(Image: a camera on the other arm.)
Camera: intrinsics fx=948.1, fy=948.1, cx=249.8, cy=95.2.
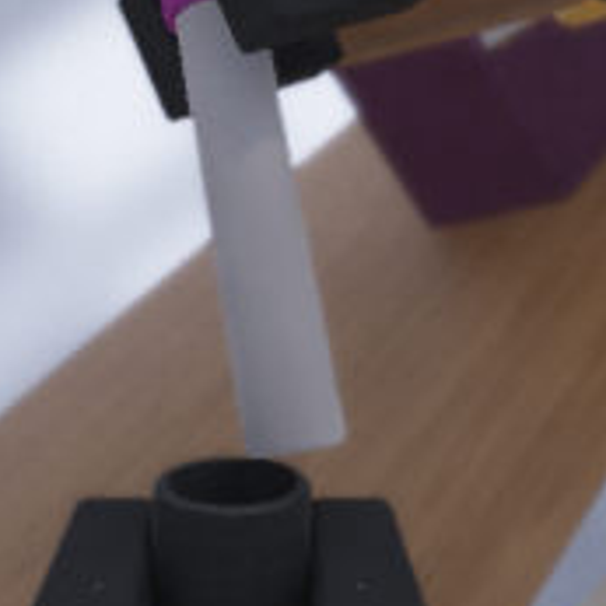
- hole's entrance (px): (231, 481)
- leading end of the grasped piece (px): (297, 450)
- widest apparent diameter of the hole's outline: 130 px
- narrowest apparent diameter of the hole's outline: 46 px
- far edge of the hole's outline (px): (234, 459)
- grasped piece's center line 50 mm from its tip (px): (223, 38)
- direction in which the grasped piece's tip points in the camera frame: [0.17, 0.93, -0.33]
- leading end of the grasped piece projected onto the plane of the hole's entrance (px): (297, 467)

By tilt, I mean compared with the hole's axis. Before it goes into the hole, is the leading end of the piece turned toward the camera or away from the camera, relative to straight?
toward

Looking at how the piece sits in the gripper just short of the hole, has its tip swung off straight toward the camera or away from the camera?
Its tip has swung 17° toward the camera.

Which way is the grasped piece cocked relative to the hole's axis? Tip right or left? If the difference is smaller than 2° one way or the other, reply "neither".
right

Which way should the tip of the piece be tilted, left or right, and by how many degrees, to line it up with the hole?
Left, 10 degrees

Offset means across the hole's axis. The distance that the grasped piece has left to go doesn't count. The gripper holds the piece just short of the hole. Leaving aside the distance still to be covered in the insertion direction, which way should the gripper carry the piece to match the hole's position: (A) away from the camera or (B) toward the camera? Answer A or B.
B

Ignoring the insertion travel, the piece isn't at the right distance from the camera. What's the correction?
Bring it closer to the camera.
